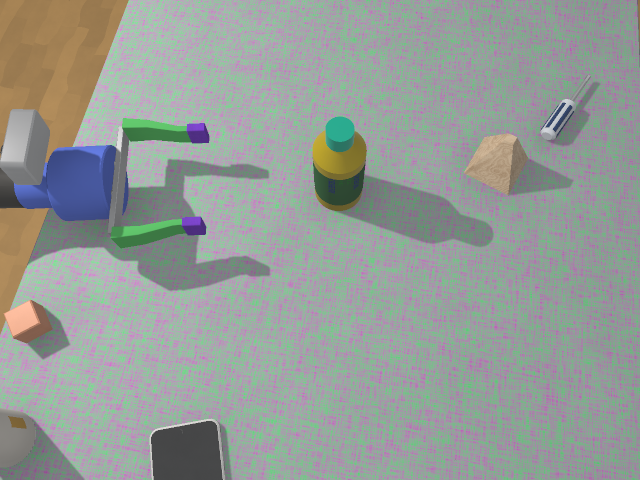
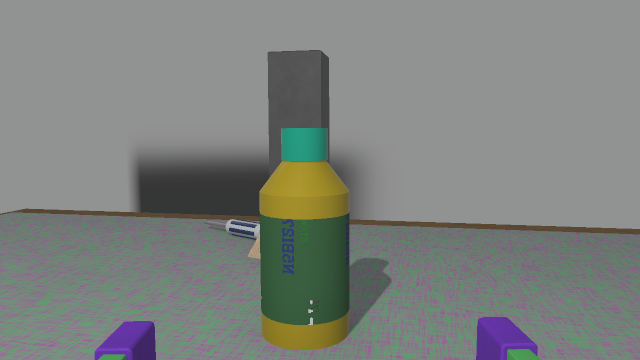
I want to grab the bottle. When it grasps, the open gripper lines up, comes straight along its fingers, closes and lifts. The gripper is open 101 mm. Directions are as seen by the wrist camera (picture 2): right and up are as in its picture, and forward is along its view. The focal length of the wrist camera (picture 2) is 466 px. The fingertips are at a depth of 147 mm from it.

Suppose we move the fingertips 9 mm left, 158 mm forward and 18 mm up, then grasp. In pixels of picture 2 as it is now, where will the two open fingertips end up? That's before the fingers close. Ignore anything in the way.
(227, 240) and (381, 238)

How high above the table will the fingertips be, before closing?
55 mm

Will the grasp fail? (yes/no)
no
